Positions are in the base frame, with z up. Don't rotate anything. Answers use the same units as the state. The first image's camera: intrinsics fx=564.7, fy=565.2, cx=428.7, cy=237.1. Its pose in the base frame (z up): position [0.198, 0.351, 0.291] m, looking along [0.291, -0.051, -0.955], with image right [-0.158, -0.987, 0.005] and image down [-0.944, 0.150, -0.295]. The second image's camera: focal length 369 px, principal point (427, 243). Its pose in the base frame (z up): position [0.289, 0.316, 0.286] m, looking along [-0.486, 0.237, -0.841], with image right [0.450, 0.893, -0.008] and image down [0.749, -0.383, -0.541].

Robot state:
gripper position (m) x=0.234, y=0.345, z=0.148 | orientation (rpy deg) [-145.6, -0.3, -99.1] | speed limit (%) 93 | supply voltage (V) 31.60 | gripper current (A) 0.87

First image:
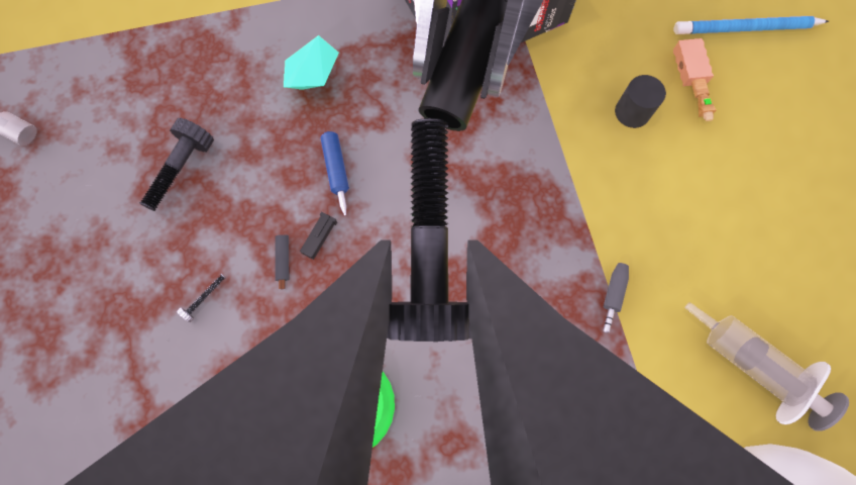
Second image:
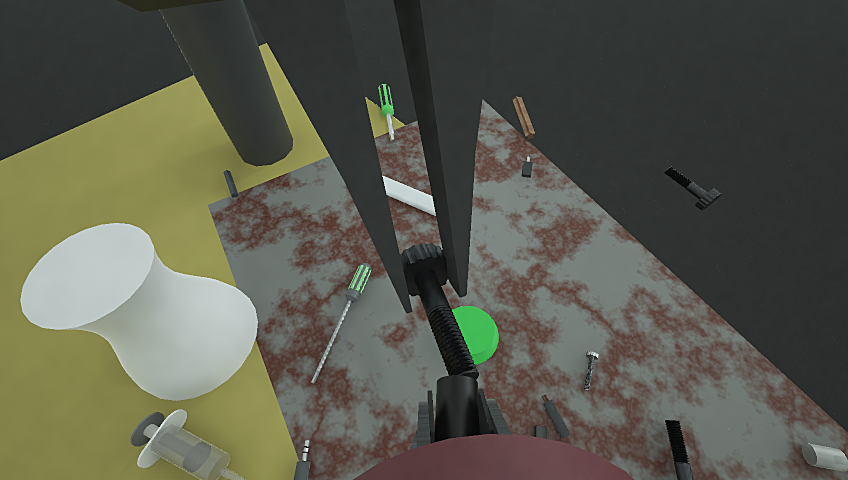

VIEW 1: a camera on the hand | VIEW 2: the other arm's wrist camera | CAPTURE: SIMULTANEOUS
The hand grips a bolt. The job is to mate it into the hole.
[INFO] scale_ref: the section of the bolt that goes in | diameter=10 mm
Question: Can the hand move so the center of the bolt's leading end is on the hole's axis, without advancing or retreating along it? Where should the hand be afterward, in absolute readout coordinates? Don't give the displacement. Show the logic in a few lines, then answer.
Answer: Now at x=0.234, y=0.345, z=0.148
Move by x=-0.002, y=-0.002, z=0.001
x: 0.234 - 0.002 = 0.232
y: 0.345 - 0.002 = 0.343
z: 0.148 + 0.001 = 0.149
So: x=0.232, y=0.343, z=0.149
